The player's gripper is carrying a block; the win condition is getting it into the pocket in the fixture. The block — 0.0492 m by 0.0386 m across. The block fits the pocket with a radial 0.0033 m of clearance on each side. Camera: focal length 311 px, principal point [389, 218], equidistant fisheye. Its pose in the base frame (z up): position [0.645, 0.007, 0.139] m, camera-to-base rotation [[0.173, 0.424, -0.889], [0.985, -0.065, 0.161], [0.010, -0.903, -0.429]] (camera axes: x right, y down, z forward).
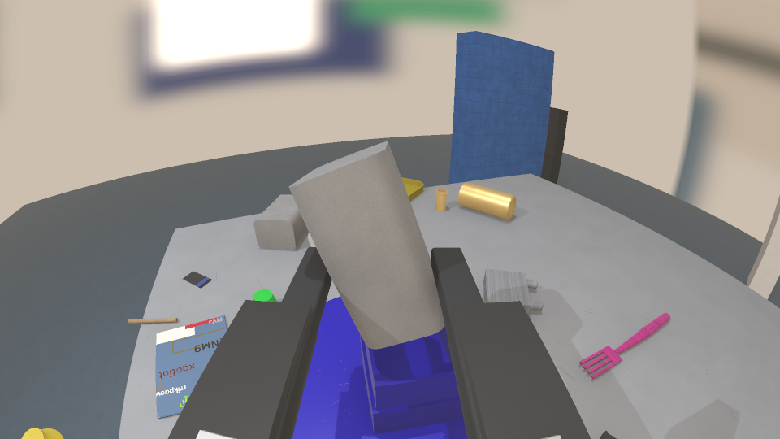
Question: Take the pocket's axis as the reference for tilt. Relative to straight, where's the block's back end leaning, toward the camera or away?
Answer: It's leaning away from the camera.
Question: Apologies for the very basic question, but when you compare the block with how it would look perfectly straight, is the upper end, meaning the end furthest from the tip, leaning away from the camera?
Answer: Yes
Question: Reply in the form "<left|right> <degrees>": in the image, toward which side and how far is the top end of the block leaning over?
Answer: left 21
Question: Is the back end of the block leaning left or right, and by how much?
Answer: Left, 21°
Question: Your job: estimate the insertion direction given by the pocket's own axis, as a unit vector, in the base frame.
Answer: [0.00, 0.00, -1.00]
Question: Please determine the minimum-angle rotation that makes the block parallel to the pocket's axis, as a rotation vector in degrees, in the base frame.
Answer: [-19, 10, 0]
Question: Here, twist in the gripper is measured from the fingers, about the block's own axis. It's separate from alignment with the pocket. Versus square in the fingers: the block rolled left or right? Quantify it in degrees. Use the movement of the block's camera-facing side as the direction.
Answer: 1 degree left
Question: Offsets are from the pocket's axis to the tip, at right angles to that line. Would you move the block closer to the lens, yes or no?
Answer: No
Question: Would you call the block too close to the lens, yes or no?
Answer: Yes
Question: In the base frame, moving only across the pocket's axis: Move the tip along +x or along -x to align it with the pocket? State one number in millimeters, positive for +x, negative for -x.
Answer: 0.1
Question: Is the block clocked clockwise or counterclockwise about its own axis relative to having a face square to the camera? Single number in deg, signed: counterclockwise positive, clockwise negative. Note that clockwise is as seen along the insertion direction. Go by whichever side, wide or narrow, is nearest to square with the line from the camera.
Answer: -12
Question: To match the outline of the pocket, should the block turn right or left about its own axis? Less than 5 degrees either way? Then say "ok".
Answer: Right
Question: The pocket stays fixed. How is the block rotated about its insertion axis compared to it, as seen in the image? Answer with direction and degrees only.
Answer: clockwise 10 degrees
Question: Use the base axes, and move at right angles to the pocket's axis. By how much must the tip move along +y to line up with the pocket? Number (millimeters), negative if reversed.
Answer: 5.3
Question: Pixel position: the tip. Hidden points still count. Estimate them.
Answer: [404, 309]
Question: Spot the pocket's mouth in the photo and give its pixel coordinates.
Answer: [412, 335]
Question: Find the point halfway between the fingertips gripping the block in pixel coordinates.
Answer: [383, 256]
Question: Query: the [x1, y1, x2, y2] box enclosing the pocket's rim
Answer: [365, 298, 470, 382]
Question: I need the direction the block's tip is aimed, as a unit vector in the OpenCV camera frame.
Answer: [0.35, 0.89, 0.29]
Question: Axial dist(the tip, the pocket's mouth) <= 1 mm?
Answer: No
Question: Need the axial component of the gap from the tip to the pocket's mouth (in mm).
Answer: 19.8
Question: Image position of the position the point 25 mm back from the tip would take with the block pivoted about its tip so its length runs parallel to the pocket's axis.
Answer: [406, 268]
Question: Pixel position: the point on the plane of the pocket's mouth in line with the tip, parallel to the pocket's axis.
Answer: [403, 336]
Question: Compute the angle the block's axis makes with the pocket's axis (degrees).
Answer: 22
